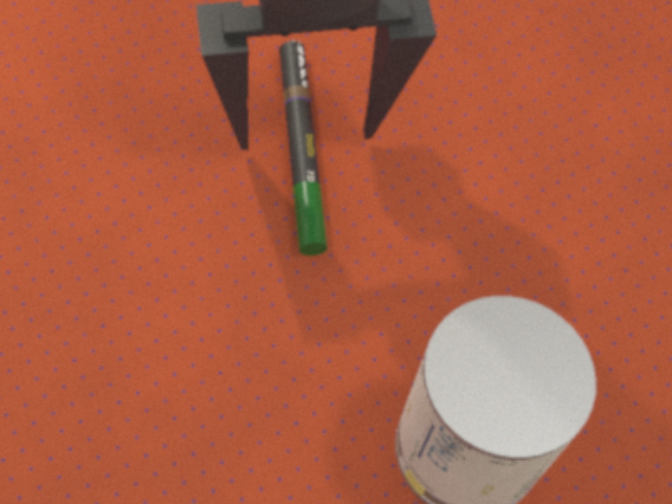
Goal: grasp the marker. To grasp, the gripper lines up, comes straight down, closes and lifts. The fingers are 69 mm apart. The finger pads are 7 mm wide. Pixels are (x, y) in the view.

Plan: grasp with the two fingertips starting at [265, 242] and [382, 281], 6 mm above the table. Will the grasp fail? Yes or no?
Yes
